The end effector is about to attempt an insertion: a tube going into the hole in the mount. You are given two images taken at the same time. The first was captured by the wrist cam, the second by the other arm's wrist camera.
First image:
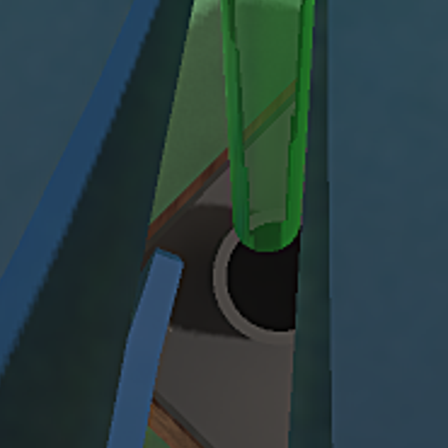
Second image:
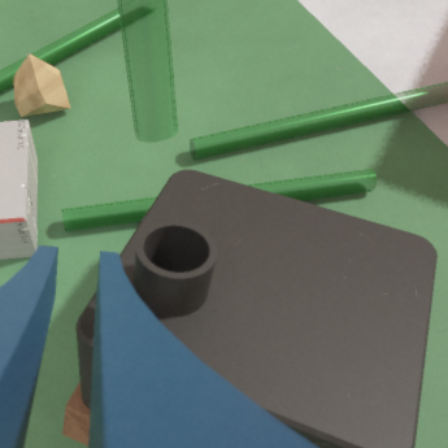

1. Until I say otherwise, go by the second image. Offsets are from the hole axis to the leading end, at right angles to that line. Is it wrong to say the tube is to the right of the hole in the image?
Yes
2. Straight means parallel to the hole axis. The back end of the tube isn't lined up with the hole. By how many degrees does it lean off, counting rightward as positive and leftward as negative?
-12°
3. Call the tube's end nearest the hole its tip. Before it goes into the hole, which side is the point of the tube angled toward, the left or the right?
It's angled toward the right.
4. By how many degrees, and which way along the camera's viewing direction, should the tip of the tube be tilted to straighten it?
11° away from the camera
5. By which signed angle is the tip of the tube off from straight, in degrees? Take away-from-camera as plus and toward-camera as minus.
-11°
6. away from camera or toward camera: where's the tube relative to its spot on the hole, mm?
away from camera, 3.9 mm
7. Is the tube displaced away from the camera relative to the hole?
Yes
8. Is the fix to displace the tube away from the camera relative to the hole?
No
